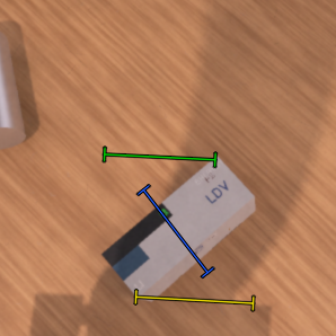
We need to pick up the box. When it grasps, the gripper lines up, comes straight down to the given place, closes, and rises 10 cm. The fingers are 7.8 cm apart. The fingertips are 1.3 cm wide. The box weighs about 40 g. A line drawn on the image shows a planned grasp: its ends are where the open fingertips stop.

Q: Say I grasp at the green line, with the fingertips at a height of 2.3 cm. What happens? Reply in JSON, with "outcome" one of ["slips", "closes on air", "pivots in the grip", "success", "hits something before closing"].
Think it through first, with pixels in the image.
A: Open fingertips: [104, 154] and [215, 159]
Way in: a finger hits the box at [213, 159].
Answer: {"outcome": "hits something before closing"}
